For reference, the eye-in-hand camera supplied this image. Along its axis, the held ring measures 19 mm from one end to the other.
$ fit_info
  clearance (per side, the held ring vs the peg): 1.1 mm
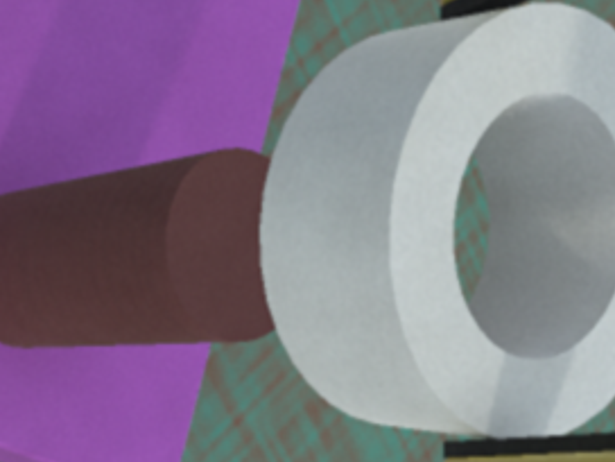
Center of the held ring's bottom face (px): (407, 231)
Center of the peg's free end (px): (240, 245)
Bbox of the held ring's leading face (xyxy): [258, 30, 538, 423]
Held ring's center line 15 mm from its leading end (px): (515, 228)
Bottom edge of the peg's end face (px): (248, 341)
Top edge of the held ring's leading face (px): (404, 30)
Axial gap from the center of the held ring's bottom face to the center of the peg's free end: 26 mm
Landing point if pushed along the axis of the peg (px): (249, 248)

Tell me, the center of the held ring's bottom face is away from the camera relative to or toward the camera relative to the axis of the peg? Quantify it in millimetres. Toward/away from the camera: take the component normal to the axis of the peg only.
Away, 2 mm

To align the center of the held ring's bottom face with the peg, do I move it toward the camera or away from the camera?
Toward

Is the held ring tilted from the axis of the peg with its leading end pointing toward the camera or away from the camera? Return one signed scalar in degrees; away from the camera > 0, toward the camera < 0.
3

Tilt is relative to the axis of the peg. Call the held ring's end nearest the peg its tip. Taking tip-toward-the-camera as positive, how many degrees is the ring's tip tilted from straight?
-3 degrees
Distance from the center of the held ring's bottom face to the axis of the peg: 2 mm
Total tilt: 5°
